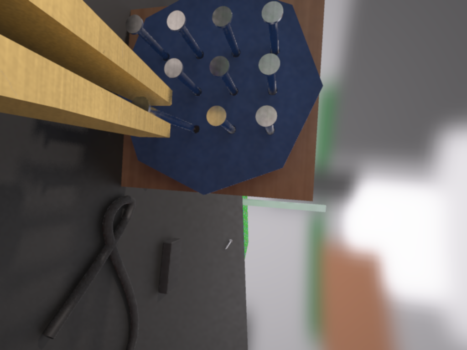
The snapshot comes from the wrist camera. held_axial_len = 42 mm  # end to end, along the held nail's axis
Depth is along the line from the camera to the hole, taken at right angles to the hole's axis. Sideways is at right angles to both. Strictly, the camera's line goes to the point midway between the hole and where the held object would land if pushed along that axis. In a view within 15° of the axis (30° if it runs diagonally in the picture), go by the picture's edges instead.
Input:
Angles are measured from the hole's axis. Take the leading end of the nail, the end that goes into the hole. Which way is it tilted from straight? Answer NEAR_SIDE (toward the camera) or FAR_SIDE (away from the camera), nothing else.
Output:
NEAR_SIDE
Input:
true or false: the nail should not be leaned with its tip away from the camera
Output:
false
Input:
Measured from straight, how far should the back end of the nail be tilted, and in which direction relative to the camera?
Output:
5°, toward the camera
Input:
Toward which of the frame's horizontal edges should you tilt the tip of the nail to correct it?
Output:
Toward the bottom edge
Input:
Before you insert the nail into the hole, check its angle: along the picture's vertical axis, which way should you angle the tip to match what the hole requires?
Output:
Down
